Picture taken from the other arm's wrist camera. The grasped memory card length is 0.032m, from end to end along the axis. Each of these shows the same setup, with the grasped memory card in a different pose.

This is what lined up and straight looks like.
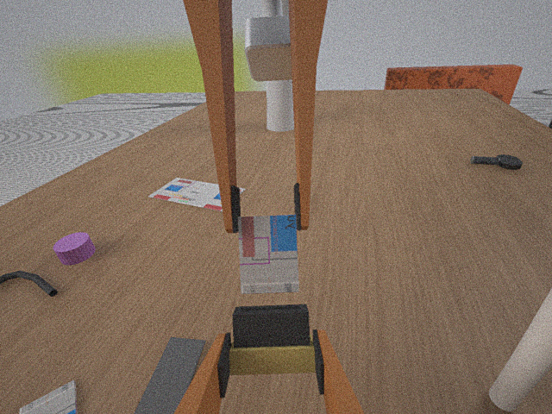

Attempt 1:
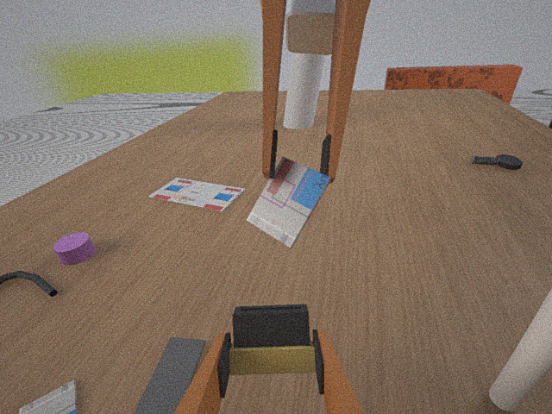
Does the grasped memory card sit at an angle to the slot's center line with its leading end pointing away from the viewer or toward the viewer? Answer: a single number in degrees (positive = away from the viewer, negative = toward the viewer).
0

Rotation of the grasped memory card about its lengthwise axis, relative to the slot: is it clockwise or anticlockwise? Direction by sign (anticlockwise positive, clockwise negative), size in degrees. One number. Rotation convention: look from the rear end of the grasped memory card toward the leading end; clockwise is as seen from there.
-27

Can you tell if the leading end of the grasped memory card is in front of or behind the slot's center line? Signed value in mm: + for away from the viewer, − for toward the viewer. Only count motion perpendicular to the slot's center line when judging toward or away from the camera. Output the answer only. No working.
-0.2
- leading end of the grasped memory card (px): (268, 233)
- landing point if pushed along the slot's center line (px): (271, 308)
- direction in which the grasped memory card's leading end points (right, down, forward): [-0.50, 0.87, -0.01]
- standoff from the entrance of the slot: 31.2 mm
